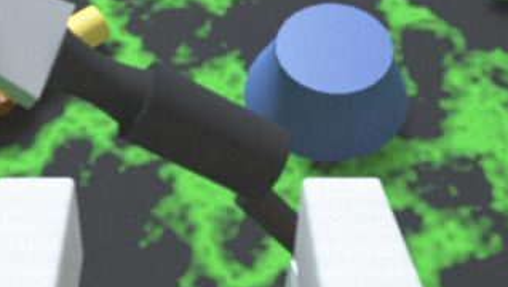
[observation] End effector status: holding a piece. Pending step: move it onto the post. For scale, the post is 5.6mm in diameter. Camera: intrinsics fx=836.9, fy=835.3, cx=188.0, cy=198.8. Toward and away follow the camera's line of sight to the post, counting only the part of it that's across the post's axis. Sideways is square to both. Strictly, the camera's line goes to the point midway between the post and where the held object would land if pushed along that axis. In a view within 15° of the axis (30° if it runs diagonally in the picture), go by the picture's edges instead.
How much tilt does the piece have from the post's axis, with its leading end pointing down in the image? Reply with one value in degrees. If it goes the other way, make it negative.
-15
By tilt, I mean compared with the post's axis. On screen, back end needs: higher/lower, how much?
Higher, 15°
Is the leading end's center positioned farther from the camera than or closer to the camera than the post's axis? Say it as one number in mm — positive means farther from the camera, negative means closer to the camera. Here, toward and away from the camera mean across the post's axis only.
-3.0
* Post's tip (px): (247, 190)
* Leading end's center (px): (268, 165)
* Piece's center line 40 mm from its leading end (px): (19, 40)
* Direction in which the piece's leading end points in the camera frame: [0.85, 0.40, 0.35]
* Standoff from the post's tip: 1.6 mm
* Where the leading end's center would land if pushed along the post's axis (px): (275, 172)
